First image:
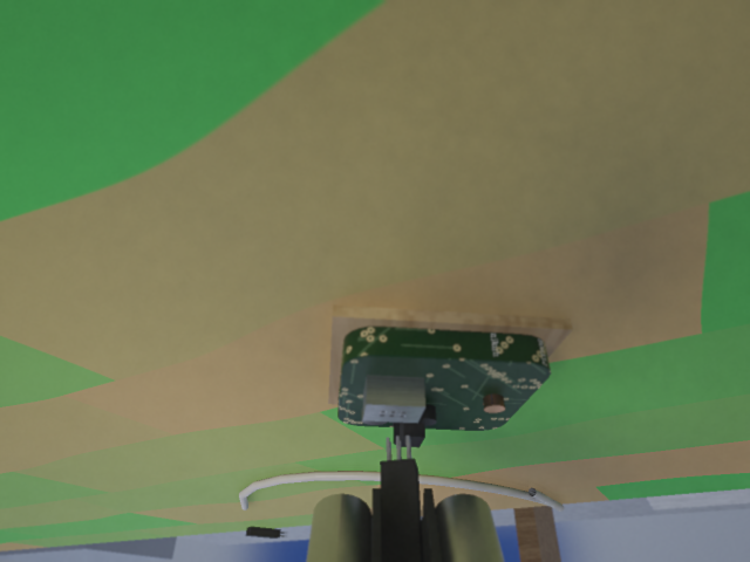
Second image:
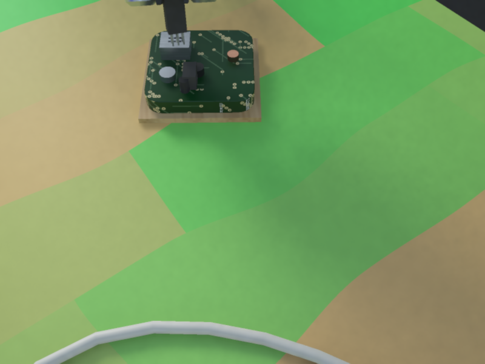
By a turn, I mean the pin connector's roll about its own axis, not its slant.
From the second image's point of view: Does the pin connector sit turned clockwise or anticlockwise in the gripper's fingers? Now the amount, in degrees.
12 degrees anticlockwise
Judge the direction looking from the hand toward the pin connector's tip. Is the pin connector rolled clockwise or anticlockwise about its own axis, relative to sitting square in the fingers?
anticlockwise
